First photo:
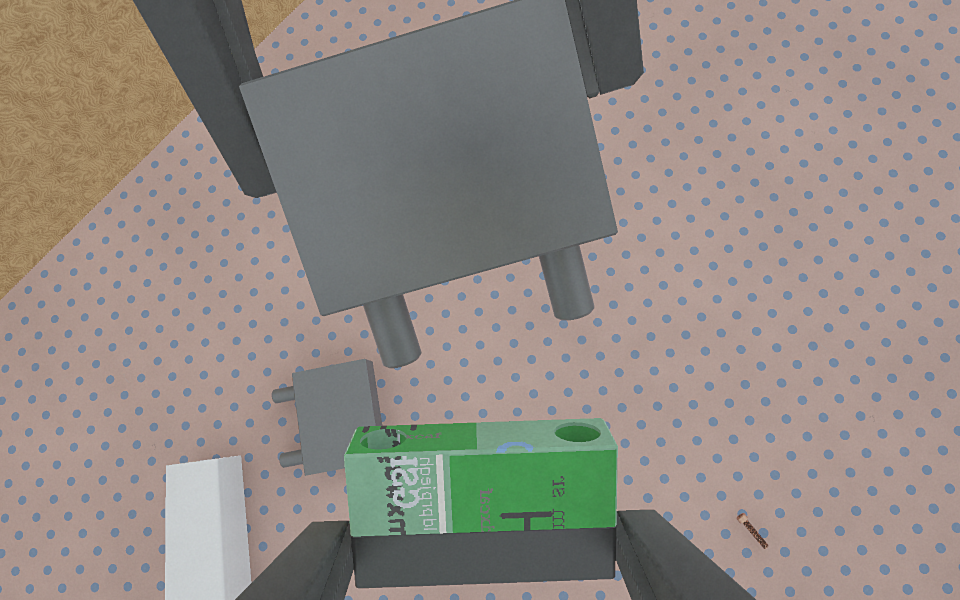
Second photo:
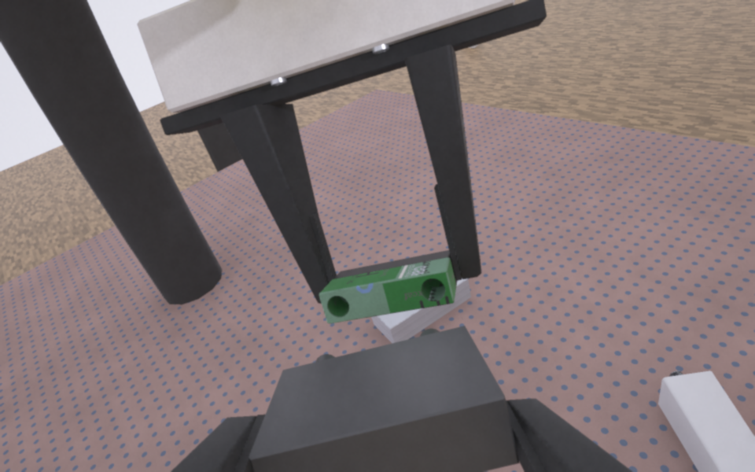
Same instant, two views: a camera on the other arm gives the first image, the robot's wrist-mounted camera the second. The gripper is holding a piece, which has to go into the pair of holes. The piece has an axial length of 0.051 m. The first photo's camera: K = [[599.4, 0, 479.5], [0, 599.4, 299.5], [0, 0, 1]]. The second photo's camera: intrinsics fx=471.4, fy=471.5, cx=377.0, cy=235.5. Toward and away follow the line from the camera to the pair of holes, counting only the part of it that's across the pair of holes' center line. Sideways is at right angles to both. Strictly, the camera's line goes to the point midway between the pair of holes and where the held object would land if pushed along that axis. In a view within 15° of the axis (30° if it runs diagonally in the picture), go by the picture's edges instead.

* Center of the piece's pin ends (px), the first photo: [488, 338]
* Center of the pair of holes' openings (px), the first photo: [480, 435]
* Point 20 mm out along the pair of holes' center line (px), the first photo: [476, 318]
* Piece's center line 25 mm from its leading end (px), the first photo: [449, 203]
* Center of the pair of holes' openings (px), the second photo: [384, 298]
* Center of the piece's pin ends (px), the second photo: [378, 351]
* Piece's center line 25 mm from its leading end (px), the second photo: [381, 393]
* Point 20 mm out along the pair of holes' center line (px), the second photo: [370, 324]
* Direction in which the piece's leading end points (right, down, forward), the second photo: [-0.02, -0.17, 0.99]
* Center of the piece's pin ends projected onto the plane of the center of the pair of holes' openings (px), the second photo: [387, 332]
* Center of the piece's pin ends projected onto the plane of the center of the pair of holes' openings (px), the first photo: [490, 407]
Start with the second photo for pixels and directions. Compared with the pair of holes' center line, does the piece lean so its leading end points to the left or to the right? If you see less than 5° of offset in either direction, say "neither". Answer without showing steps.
Left
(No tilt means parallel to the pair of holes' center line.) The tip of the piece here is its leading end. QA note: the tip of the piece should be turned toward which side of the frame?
Right
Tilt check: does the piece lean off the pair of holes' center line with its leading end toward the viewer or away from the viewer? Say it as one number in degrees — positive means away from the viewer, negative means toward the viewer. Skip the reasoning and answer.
+9
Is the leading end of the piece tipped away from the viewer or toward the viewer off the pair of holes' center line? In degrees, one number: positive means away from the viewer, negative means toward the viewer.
+9
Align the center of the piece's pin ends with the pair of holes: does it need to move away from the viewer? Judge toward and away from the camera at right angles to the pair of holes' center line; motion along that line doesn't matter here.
No
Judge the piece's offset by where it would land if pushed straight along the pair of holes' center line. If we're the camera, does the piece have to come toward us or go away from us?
toward us
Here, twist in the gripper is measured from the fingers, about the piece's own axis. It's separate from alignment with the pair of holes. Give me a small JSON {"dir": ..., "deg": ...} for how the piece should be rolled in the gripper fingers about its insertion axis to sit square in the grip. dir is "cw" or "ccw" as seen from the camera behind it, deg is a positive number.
{"dir": "cw", "deg": 11}
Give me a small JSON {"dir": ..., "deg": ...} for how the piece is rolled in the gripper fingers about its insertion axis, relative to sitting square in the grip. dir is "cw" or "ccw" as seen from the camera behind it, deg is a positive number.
{"dir": "ccw", "deg": 11}
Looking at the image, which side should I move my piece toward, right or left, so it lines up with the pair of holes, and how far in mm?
Left, 5.7 mm
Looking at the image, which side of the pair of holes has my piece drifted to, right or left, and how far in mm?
Right, 5.7 mm
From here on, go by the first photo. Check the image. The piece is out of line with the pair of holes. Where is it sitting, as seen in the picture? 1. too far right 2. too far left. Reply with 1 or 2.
1
